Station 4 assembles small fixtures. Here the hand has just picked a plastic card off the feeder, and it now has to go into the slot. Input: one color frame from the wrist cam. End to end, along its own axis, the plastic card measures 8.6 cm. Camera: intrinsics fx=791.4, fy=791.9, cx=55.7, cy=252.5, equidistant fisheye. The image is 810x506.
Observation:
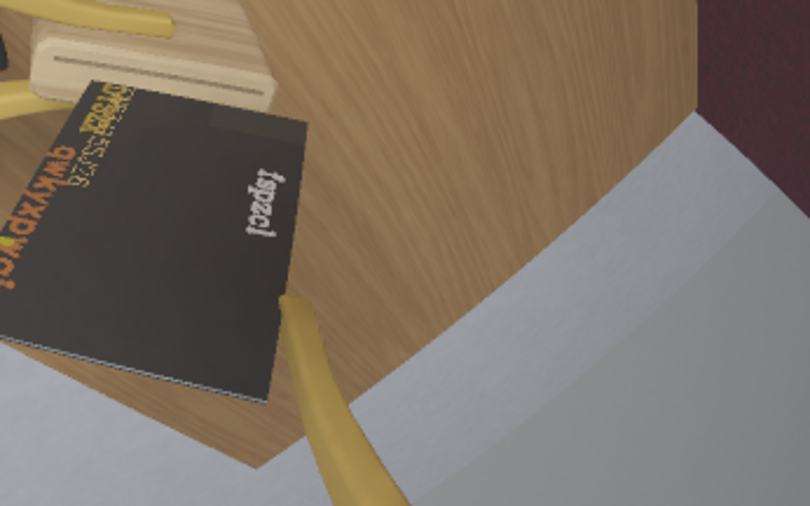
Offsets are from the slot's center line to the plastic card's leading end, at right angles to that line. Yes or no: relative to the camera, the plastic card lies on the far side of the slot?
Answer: Yes
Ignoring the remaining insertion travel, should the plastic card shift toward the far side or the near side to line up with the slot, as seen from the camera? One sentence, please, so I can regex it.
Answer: It should shift toward the near side.
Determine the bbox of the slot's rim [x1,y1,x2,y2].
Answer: [57, 56, 261, 95]
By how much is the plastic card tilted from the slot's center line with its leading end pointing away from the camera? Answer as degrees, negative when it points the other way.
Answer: 7
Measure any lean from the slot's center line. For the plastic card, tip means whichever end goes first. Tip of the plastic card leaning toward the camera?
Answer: No
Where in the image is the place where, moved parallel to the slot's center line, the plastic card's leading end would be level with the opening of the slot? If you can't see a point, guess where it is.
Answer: (193, 80)
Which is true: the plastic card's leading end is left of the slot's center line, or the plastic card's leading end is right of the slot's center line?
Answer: right
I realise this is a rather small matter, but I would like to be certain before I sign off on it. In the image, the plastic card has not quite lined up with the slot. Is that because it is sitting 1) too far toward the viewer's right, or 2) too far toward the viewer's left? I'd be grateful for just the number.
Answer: 1
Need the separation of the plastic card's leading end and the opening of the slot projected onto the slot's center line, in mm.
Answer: 9.6 mm
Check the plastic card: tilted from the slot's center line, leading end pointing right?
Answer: yes
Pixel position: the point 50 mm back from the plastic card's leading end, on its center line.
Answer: (153, 226)
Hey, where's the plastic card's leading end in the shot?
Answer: (198, 100)
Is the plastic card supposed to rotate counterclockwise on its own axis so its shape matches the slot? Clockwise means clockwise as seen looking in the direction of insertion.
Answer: no
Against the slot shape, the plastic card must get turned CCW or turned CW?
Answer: CW
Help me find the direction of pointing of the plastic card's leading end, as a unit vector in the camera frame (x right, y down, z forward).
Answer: [0.31, -0.63, 0.71]
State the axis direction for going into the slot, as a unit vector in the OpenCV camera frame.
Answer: [0.00, -0.69, 0.73]
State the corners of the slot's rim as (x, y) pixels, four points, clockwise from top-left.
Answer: (58, 56), (261, 90), (259, 95), (57, 61)
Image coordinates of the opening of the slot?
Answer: (161, 75)
